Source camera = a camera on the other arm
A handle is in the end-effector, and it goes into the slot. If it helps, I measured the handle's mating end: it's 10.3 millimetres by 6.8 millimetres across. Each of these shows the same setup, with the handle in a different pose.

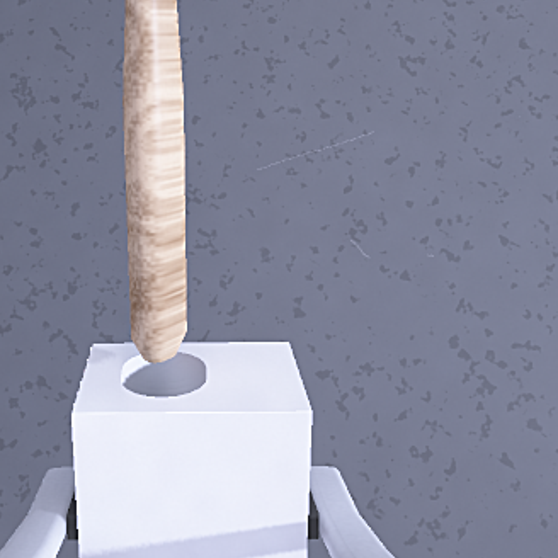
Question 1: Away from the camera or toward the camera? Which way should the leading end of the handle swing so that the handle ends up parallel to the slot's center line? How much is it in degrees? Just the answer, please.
0°

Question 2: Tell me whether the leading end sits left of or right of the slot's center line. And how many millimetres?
Left, 0.6 mm
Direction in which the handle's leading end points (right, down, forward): [0.02, 0.96, 0.27]

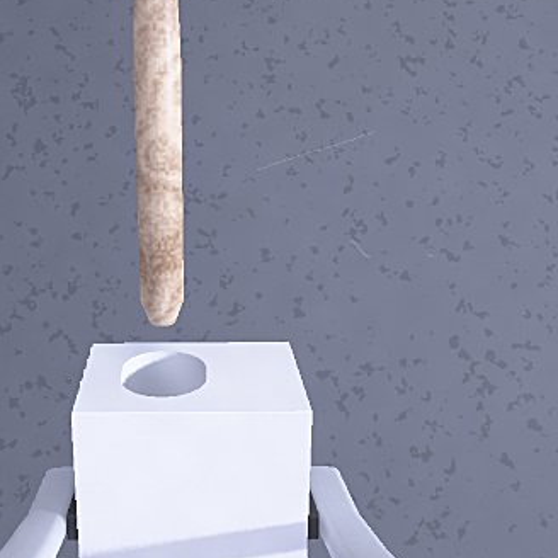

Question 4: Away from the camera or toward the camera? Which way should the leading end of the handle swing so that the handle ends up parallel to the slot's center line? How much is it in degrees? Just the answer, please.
0°

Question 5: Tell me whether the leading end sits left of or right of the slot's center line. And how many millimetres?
0.0 mm
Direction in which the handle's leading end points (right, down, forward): [0.01, 0.96, 0.27]

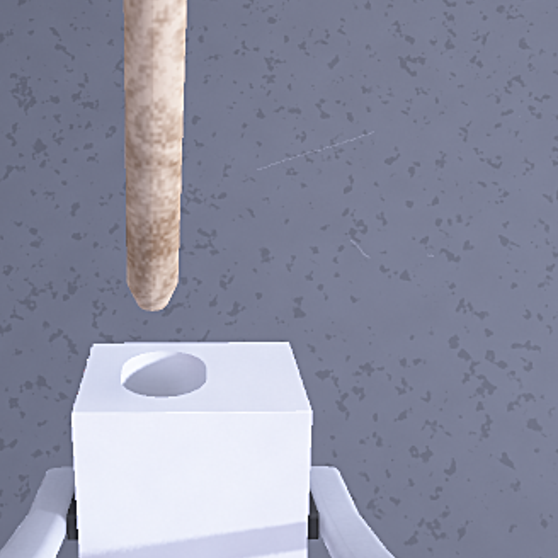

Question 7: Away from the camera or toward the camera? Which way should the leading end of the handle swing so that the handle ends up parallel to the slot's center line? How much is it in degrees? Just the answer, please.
Toward, 15°

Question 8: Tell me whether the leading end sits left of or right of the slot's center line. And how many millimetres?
Left, 1.4 mm
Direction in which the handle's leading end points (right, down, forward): [-0.03, 0.86, 0.51]

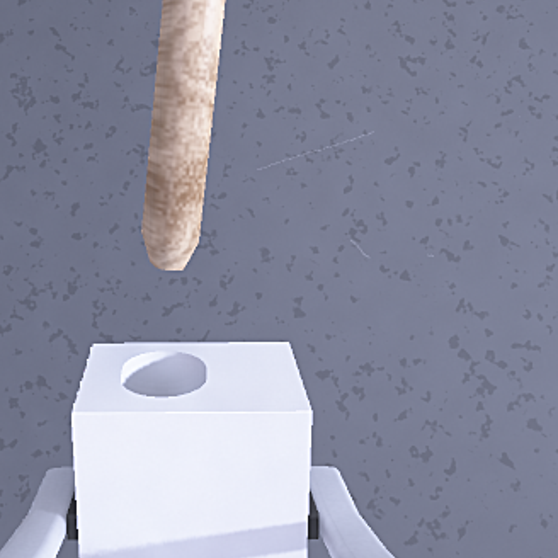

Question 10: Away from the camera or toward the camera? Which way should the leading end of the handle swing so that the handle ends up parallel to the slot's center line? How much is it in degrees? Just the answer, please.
Away, 4°

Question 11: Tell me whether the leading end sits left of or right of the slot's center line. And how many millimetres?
Right, 0.8 mm
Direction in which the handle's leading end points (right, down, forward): [-0.10, 0.97, 0.21]

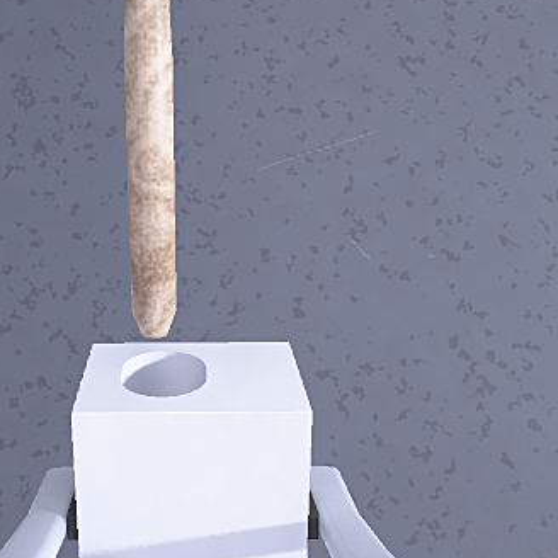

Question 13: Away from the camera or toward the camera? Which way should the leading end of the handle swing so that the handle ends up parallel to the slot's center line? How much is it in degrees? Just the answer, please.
0°

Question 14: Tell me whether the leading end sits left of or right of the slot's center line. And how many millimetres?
Left, 1.3 mm
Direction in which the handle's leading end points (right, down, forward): [0.01, 0.96, 0.28]

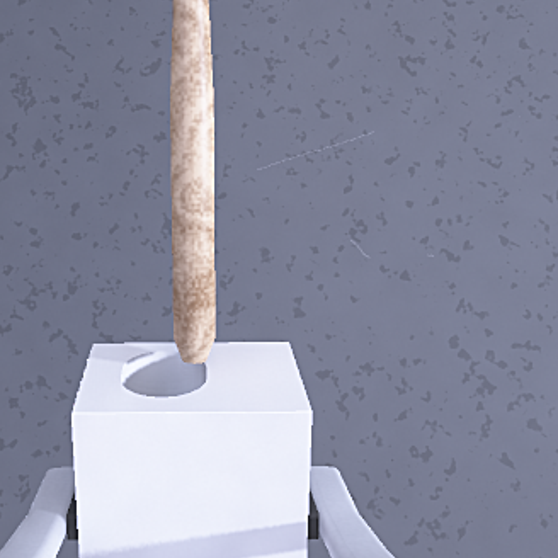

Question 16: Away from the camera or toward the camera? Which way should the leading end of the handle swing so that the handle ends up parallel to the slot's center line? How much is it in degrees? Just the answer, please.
Away, 7°

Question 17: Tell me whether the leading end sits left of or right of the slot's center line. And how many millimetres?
Right, 5.1 mm
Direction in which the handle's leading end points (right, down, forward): [0.01, 0.99, 0.16]

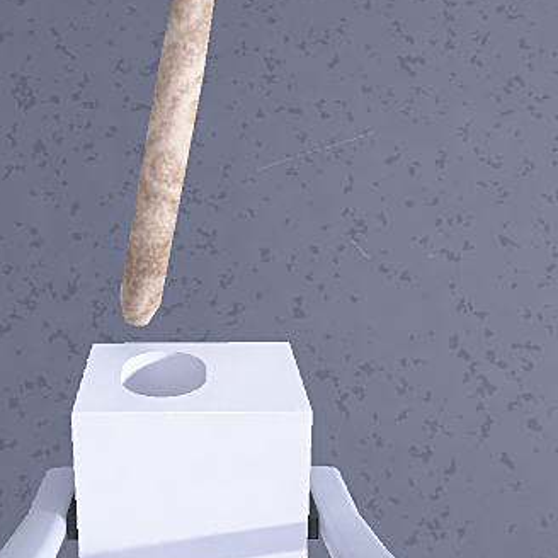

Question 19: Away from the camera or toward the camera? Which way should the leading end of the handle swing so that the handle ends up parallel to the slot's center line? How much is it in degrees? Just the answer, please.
Toward, 3°

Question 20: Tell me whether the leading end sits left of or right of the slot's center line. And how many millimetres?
Left, 4.3 mm
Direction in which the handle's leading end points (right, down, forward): [-0.18, 0.94, 0.30]

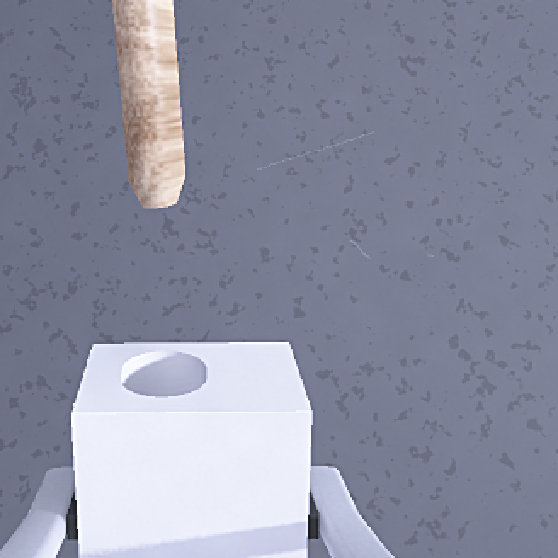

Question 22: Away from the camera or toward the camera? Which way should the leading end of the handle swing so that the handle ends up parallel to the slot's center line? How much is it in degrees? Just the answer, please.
Away, 5°

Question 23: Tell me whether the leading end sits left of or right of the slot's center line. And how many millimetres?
Left, 0.1 mm
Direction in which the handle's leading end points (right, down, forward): [0.08, 0.98, 0.19]
